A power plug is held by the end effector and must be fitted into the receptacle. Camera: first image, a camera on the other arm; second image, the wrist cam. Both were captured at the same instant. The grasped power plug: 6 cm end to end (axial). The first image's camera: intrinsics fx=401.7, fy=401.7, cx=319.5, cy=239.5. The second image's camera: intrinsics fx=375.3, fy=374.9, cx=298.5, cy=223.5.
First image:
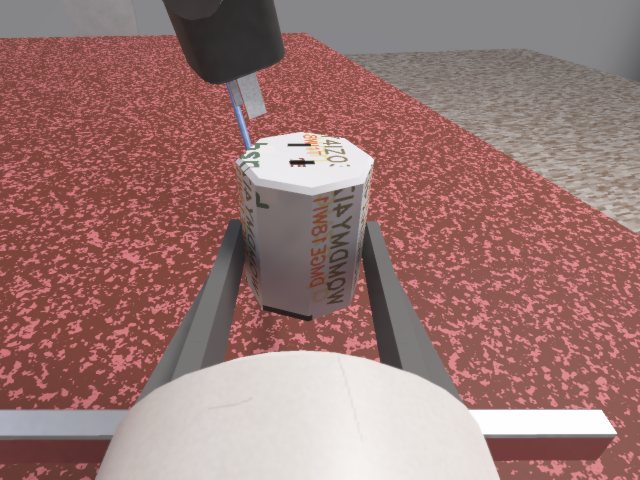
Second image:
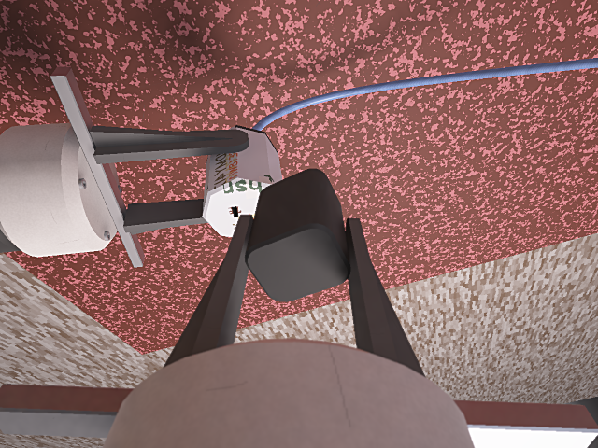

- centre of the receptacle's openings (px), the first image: (300, 153)
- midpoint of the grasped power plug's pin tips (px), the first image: (250, 109)
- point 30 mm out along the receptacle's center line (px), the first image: (301, 44)
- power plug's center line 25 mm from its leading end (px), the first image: (227, 32)
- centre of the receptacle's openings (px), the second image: (248, 210)
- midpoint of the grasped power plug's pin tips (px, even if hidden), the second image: (300, 185)
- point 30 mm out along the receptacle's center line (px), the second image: (250, 256)
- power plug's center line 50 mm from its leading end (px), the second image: (298, 250)
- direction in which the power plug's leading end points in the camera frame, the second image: [0.02, -0.53, 0.85]
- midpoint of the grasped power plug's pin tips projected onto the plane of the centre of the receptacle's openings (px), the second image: (299, 179)
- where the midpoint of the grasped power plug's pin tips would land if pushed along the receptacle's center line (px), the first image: (251, 122)

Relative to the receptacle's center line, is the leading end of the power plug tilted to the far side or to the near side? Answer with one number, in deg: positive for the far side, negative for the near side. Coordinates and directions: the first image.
7.8

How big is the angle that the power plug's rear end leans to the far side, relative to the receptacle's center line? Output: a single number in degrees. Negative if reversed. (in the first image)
-7.8

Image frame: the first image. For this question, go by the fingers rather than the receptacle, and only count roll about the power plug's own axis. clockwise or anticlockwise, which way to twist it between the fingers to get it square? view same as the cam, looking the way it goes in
clockwise

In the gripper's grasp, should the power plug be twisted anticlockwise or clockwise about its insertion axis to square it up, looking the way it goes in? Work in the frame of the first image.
Clockwise

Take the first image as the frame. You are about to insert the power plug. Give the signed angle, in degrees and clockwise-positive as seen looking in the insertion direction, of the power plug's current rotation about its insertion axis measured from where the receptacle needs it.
-22.1°

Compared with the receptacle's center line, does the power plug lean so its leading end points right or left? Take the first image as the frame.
right

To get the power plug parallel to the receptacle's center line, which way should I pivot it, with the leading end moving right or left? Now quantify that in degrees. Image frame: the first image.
left, 12.6°

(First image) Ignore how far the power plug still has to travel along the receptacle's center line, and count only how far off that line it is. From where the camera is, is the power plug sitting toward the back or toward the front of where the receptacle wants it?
back

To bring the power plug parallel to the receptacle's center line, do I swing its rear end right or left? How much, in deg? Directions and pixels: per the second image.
right, 7.7°

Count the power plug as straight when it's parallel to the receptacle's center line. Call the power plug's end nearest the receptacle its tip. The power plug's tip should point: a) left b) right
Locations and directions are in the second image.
a

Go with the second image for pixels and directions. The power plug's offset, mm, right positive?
26 mm

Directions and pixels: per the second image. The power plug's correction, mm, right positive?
-26 mm
